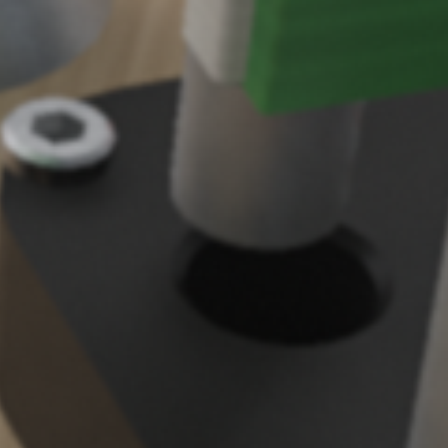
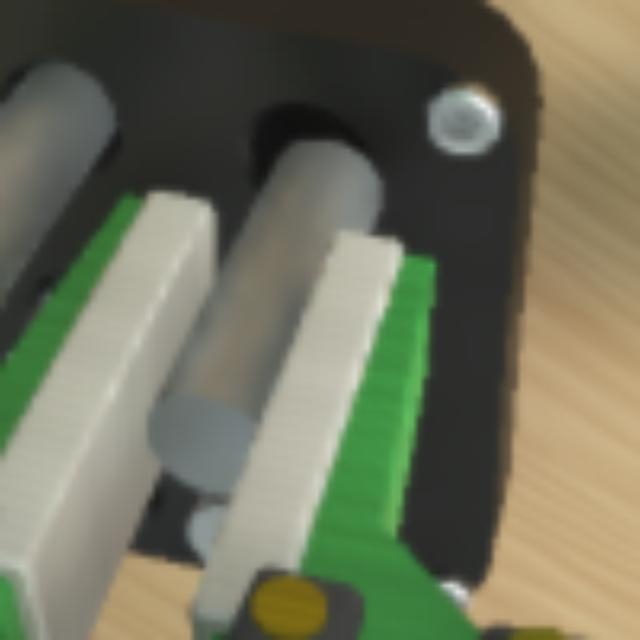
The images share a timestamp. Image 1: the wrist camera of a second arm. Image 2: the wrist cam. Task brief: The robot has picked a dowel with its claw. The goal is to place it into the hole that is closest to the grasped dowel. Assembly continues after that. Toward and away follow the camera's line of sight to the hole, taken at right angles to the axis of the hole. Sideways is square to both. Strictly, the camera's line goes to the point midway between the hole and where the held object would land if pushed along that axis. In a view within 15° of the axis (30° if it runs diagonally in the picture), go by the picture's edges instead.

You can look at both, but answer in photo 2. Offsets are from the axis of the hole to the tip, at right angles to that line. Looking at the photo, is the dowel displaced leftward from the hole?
No
